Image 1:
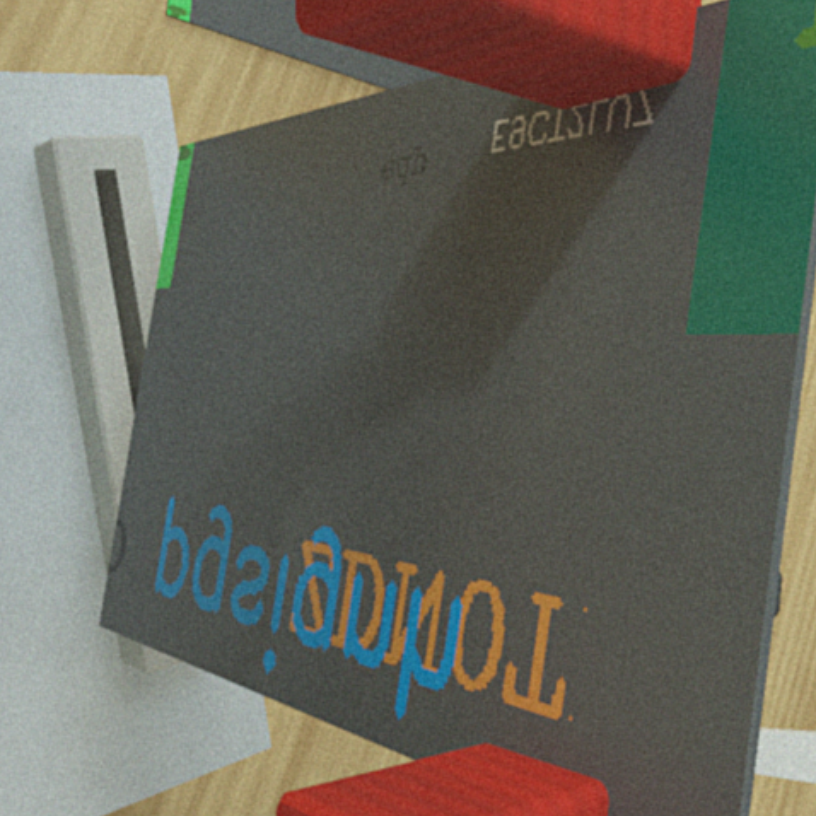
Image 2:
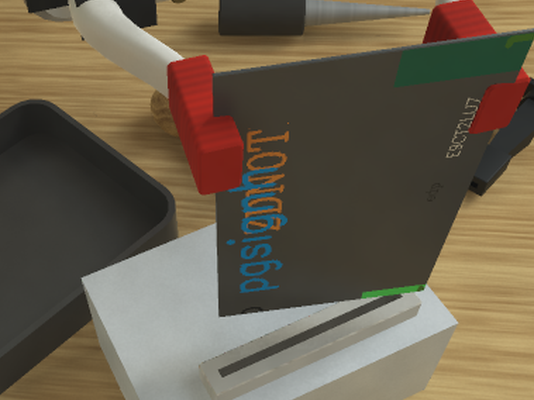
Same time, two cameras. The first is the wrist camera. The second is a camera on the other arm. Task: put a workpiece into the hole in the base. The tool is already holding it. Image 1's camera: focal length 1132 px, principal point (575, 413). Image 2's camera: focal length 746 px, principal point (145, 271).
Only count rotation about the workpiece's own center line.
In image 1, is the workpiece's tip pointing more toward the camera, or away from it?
Away
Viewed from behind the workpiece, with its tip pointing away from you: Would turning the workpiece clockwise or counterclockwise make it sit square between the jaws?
Counterclockwise
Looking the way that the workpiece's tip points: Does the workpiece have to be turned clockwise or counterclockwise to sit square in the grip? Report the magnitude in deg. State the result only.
8° counterclockwise
